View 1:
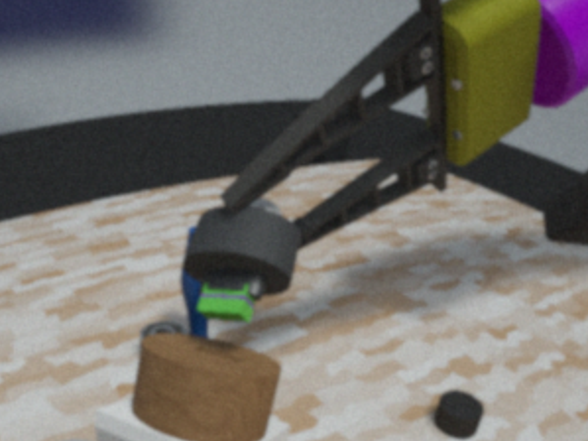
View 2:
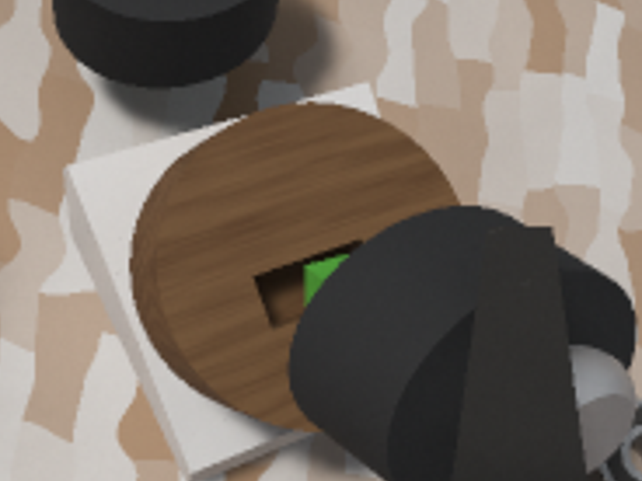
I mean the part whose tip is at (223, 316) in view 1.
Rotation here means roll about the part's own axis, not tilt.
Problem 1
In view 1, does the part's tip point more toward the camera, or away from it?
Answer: toward
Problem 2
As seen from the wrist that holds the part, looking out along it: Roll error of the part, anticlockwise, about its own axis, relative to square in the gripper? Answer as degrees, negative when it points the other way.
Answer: -8
